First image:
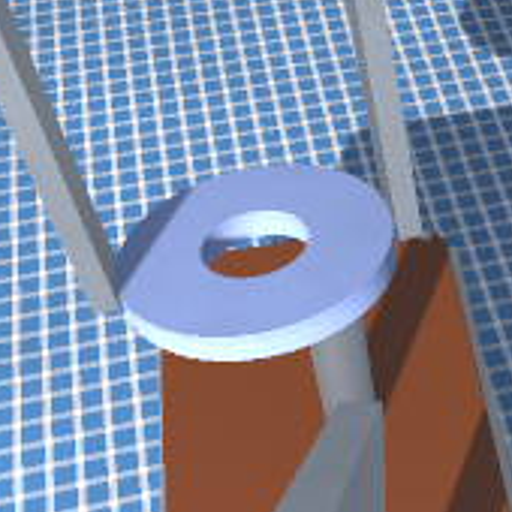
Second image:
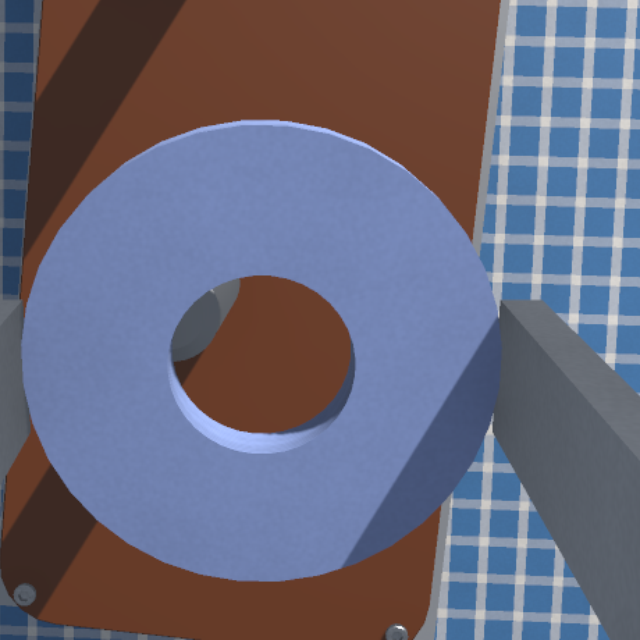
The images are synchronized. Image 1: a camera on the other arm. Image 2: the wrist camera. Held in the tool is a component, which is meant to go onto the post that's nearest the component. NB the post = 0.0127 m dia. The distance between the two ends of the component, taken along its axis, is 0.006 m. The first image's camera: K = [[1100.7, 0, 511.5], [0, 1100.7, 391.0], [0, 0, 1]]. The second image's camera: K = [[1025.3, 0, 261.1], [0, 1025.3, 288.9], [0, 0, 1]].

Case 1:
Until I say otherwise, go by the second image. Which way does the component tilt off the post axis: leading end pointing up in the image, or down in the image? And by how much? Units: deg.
9° up

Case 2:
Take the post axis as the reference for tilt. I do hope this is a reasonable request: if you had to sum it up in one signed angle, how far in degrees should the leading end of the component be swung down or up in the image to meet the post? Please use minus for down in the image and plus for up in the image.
-9°

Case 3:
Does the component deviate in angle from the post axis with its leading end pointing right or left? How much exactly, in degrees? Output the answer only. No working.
2° left

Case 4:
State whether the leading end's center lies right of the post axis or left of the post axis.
Right

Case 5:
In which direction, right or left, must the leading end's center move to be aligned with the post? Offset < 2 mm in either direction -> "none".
Left

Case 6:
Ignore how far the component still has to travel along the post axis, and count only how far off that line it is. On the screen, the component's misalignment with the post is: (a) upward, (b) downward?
(b) downward
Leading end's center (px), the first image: (262, 267)
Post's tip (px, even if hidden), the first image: (326, 284)
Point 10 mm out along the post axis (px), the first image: (319, 251)
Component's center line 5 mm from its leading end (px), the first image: (256, 248)
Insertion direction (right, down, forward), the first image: [0.00, 0.60, 0.80]
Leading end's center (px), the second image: (261, 350)
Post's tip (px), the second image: (170, 315)
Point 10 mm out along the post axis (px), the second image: (159, 325)
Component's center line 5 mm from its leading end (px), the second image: (261, 363)
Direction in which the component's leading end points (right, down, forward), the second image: [0.00, -0.25, 0.97]
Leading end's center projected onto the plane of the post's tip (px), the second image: (262, 344)
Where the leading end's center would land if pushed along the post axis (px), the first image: (266, 284)

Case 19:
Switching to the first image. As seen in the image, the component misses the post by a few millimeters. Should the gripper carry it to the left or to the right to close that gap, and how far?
To the right, 12 mm

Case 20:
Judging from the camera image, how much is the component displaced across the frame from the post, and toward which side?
12 mm toward the left
